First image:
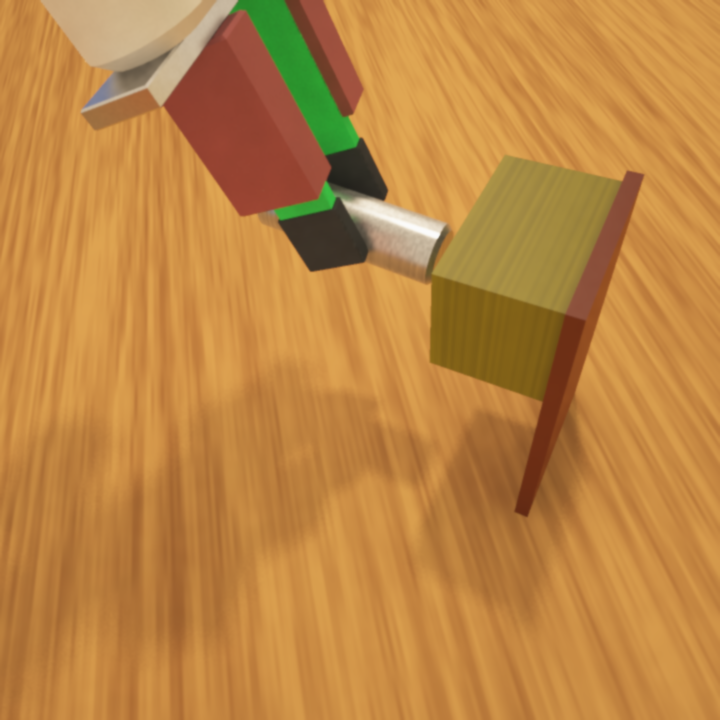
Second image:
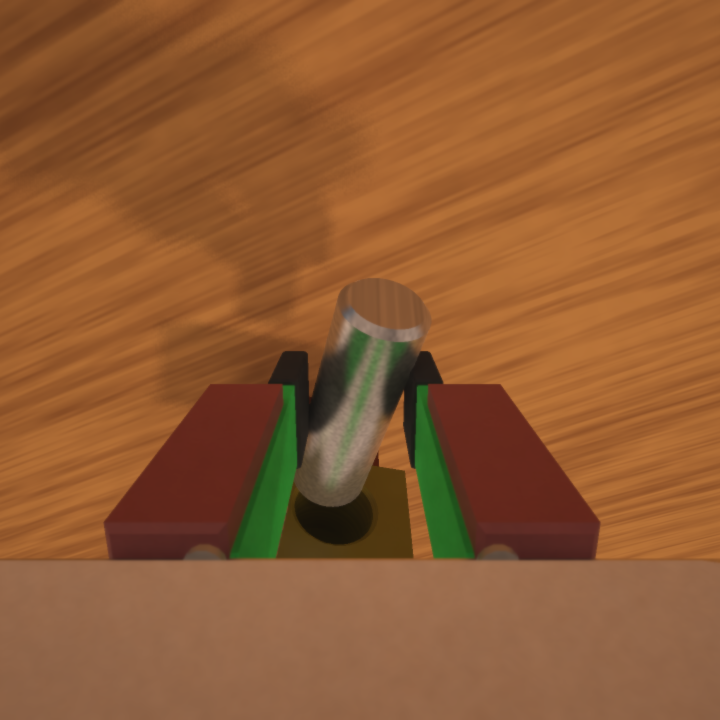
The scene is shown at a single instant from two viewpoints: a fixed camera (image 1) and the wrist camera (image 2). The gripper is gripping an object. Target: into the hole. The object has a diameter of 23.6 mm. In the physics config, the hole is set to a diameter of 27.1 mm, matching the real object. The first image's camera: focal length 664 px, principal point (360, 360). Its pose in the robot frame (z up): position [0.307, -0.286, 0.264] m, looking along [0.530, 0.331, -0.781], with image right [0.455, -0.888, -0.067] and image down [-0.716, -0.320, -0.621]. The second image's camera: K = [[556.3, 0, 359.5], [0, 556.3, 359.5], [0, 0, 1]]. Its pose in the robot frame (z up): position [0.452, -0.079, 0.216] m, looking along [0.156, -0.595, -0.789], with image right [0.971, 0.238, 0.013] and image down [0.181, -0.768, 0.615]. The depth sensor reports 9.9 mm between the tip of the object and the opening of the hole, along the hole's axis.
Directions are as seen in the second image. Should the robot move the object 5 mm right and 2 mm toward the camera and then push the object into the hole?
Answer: No. Tilt the object's rear end 5 degrees away from the camera, pivoting on its leading end. Then make that move, and guide it straight in.
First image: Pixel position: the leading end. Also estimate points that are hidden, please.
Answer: (442, 256)
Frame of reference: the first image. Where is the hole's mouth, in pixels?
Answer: (473, 248)
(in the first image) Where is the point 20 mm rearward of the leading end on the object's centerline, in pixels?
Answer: (393, 238)
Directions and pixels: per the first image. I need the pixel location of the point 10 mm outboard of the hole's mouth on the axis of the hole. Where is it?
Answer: (448, 241)
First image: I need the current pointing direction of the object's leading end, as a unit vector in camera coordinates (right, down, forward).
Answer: [0.89, 0.37, -0.26]
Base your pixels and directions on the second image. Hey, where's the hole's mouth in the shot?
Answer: (335, 506)
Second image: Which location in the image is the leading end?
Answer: (327, 478)
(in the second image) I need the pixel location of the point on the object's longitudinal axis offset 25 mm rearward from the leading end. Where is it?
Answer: (343, 430)
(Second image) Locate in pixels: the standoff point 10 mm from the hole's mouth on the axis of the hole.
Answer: (341, 487)
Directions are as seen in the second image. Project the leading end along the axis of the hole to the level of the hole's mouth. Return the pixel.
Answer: (321, 497)
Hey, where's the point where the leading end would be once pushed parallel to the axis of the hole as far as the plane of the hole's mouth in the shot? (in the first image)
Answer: (468, 263)
